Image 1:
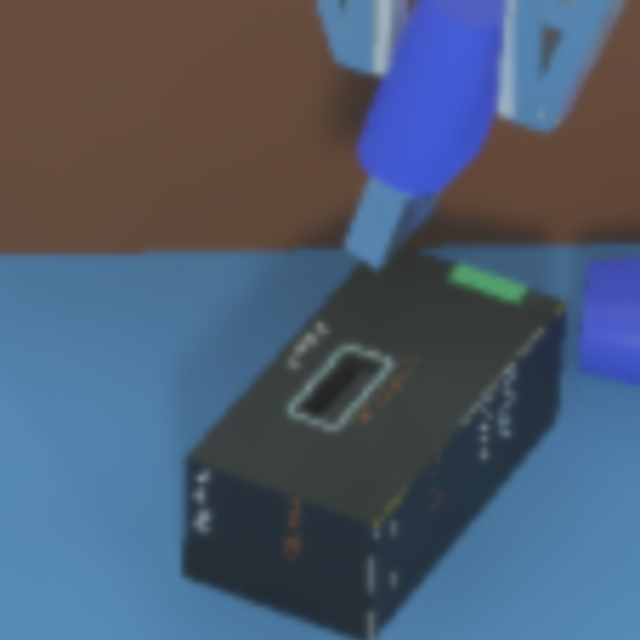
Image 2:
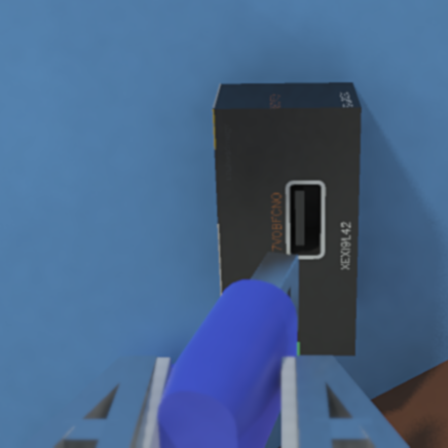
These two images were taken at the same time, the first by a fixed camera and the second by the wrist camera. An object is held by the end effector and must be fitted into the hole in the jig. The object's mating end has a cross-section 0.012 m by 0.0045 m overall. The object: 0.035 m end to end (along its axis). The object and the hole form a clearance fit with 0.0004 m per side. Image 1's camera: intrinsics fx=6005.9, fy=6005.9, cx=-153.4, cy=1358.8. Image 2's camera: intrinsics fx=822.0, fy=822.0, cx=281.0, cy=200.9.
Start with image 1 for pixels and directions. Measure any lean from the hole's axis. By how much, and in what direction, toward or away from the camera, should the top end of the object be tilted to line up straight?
6° away from the camera
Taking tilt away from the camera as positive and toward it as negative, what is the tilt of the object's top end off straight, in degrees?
-6°
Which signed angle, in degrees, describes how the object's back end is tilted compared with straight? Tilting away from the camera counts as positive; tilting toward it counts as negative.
-6°
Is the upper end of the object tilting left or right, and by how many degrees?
Right, 14 degrees
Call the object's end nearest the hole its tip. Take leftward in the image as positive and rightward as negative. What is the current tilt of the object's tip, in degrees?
14°
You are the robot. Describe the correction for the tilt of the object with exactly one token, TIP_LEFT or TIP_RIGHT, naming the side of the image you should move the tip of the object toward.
TIP_RIGHT
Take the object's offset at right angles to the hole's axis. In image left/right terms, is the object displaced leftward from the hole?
No
